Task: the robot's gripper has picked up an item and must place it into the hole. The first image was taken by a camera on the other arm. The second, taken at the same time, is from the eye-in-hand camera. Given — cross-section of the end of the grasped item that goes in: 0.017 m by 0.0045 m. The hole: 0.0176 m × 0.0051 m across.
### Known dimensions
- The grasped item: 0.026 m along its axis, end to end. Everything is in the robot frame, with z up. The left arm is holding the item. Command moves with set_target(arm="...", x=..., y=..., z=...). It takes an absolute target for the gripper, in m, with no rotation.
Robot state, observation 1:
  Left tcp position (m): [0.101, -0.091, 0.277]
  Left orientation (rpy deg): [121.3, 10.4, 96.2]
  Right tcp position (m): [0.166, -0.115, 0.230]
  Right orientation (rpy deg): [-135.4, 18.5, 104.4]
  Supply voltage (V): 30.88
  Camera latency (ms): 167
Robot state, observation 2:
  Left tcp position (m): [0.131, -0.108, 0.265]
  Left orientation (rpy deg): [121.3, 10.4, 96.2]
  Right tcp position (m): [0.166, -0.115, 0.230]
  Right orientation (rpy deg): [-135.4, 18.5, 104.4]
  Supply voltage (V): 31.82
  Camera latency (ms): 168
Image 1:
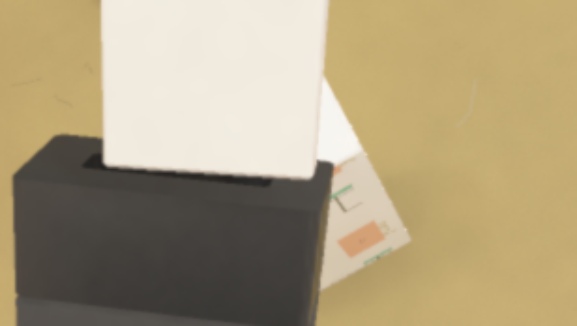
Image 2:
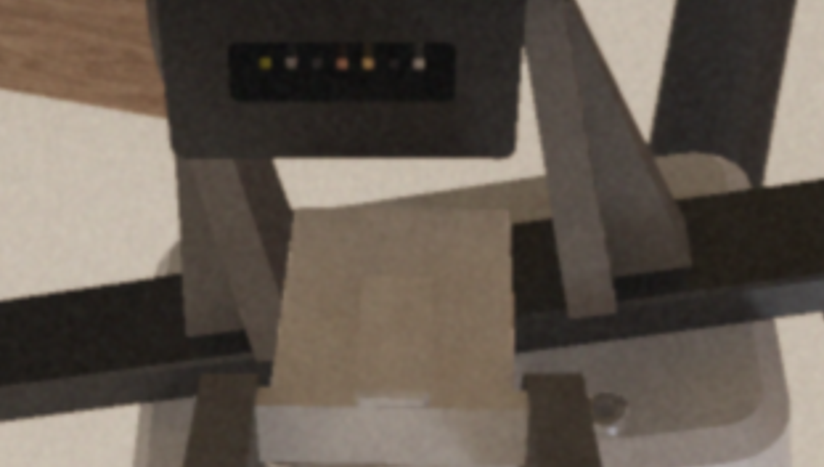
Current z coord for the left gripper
0.265

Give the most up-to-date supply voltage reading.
31.82 V

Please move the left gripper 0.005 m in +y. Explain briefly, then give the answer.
Now at [0.131, -0.108, 0.265]
Move by [0.000, 0.005, 0.000]
x: 0.131 + 0.000 = 0.131
y: -0.108 + 0.005 = -0.103
z: 0.265 + 0.000 = 0.265
So: set_target(arm="left", x=0.131, y=-0.103, z=0.265)
